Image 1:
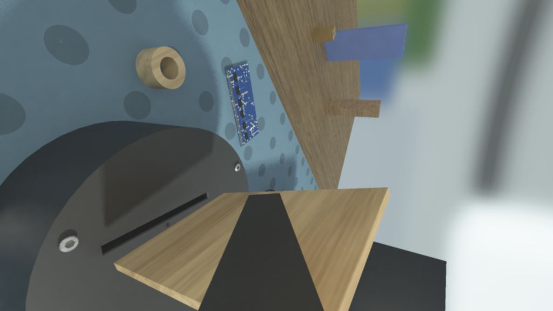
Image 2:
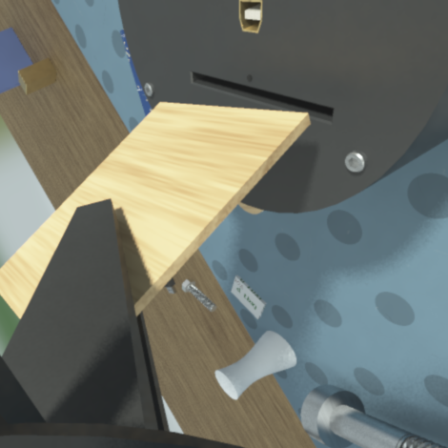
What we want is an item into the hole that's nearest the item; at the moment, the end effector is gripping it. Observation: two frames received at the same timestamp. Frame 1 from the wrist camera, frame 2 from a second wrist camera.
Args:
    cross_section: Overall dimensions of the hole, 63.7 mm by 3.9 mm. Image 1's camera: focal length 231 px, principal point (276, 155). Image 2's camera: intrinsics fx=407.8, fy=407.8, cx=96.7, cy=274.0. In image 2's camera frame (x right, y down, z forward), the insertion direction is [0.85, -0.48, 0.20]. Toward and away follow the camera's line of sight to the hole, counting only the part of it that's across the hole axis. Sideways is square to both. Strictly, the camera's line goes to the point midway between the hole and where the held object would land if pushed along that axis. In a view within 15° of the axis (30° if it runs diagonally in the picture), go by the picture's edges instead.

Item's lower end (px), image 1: (181, 223)
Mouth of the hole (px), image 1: (166, 216)
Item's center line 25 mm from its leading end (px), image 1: (210, 227)
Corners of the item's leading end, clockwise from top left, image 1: (113, 262), (223, 193), (225, 198), (117, 269)
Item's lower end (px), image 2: (222, 110)
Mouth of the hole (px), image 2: (249, 93)
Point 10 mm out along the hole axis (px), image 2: (226, 105)
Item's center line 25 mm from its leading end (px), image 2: (173, 163)
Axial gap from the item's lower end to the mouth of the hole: 13.0 mm
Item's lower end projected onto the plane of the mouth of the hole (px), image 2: (253, 95)
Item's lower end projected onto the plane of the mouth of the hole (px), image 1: (164, 217)

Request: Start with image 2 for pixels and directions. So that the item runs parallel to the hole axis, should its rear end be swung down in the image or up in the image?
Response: Up

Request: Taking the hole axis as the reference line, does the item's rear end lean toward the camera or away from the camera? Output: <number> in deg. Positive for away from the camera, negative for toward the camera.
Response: 1

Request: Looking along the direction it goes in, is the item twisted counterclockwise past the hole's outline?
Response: Yes.

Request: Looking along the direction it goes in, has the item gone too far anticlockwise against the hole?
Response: Yes

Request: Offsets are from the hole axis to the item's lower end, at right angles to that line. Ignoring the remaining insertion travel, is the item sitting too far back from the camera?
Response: No.

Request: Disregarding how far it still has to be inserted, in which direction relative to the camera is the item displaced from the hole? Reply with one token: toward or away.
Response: toward

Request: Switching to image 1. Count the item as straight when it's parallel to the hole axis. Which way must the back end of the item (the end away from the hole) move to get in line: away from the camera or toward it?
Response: Away from the camera

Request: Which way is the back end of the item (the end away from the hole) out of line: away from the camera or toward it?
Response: Toward it
